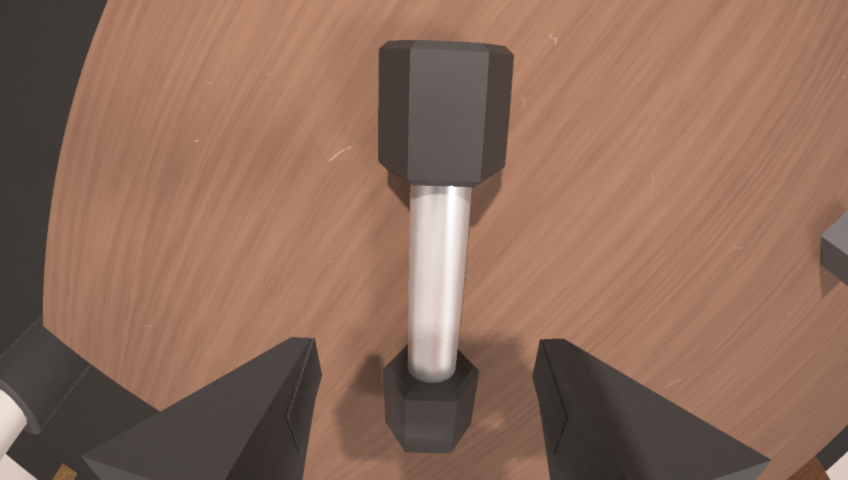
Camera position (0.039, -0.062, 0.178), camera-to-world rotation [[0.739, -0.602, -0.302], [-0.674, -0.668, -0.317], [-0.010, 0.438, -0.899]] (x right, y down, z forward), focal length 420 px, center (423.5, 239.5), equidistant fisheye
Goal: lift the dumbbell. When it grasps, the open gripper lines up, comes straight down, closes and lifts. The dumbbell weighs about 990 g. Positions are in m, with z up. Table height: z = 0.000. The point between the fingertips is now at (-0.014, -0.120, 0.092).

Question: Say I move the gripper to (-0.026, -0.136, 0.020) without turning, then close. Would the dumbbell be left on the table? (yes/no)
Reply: no

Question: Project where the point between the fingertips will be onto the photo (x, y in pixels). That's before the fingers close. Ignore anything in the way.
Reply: (431, 282)

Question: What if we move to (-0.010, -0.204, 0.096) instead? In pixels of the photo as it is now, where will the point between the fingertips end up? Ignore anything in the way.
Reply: (584, 476)

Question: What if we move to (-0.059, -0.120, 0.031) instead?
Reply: (350, 315)

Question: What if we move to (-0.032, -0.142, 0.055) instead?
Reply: (431, 352)

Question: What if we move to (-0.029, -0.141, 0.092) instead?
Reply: (437, 421)

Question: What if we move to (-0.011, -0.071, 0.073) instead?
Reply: (314, 202)

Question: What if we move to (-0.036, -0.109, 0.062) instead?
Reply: (360, 314)
